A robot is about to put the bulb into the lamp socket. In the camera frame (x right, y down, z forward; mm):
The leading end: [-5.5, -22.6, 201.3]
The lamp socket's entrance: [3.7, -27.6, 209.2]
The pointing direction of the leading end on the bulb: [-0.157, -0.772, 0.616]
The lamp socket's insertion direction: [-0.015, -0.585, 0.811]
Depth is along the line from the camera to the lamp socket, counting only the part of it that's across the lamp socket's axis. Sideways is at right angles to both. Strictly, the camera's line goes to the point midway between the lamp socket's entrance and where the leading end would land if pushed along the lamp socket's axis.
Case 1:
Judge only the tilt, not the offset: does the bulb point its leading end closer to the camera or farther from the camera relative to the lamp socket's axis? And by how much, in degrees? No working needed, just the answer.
Closer, 16°
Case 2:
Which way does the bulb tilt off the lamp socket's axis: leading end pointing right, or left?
Left
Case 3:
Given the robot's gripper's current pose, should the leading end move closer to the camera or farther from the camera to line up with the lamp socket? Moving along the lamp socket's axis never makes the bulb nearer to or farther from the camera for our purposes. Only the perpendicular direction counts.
Farther
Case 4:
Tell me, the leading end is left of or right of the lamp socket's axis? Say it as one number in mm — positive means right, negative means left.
-9.3
